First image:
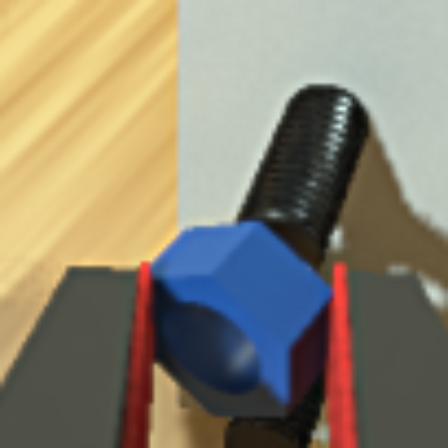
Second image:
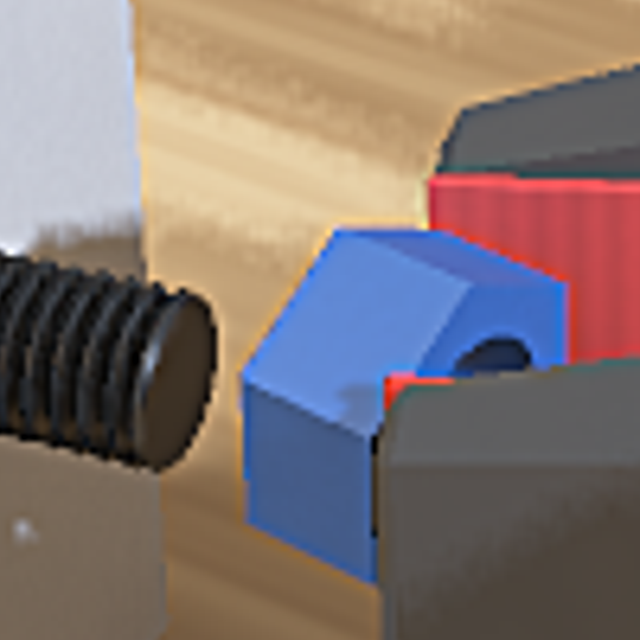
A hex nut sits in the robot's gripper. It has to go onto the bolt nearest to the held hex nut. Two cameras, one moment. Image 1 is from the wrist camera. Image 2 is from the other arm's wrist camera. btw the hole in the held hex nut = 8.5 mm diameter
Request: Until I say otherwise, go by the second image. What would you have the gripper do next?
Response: Tilt the hex nut's rear end 10.4 degrees toward the top of the picture and 11.8 degrees further from the camera, pivoting on its leading end. Move the hex nut 1.9 mm toward the bottom of the picture and 0.8 mm further from the camera. Then guide it straight on.
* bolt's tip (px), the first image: (274, 251)
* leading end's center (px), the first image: (259, 292)
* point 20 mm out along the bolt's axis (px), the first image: (201, 436)
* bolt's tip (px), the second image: (182, 384)
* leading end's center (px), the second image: (338, 372)
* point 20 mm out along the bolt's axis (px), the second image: (637, 490)
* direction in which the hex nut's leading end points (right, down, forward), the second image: [-0.74, -0.35, 0.57]
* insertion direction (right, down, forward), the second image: [-0.89, -0.20, 0.40]
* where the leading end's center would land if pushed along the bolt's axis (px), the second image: (185, 337)
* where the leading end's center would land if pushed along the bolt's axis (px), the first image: (282, 234)
